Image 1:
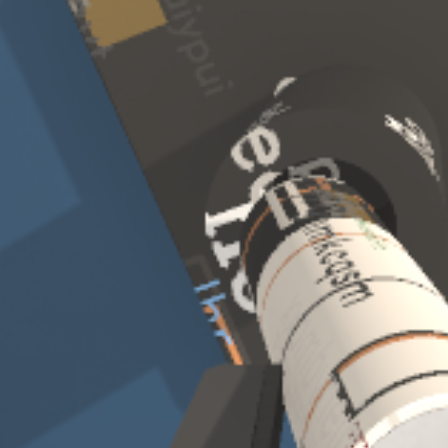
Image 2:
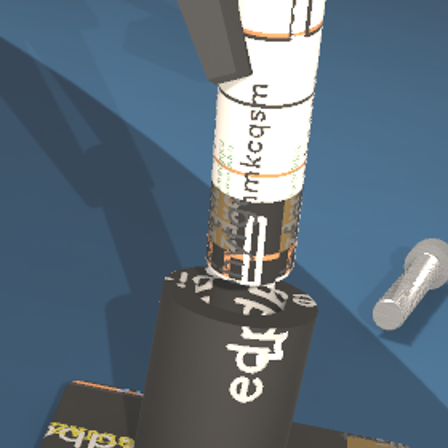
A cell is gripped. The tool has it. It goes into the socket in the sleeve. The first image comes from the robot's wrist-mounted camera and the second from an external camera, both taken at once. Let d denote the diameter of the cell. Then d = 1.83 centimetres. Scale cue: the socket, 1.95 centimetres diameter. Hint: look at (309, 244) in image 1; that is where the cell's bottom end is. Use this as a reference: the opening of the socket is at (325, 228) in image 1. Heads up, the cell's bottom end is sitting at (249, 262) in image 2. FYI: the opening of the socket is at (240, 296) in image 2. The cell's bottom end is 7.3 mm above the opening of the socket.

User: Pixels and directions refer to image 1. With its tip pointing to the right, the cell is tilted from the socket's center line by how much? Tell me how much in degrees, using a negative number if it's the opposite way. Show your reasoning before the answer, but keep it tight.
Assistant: Tip at (309, 244)
50 mm back along its center line: (401, 418)
If it were straight, that would be at (249, 423)
The difference has a component of 144.2 px to the right
At about 11.78 px/mm, that's 144.2 / 11.78 = 12.2 mm
Its tail end leans asin(12.2 / 50) = 14° that way, so its tip points to the left
Answer: -14
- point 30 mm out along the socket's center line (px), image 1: (301, 307)
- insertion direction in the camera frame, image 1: [0.01, -0.25, 0.97]
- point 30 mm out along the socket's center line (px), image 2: (268, 158)
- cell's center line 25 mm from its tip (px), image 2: (259, 155)
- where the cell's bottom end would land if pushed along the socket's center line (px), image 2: (243, 294)
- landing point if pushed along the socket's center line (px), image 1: (315, 228)

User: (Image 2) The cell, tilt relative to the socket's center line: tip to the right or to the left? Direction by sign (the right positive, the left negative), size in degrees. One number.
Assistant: 5

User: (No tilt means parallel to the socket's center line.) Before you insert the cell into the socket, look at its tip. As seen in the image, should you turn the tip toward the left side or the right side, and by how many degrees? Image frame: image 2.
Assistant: The left side, 5 degrees
